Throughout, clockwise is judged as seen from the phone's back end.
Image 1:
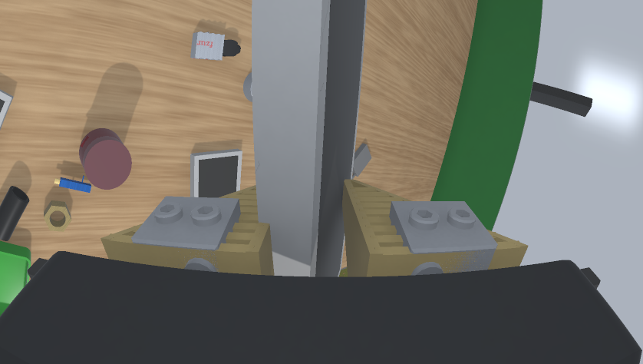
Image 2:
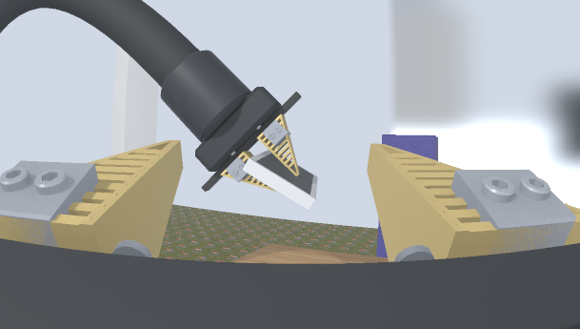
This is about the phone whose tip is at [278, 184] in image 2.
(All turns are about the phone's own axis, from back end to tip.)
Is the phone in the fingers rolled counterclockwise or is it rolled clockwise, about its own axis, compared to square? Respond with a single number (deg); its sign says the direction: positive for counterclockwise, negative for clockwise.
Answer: -14
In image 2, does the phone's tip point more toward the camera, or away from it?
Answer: toward
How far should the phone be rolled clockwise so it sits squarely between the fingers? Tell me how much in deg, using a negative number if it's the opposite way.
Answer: -14
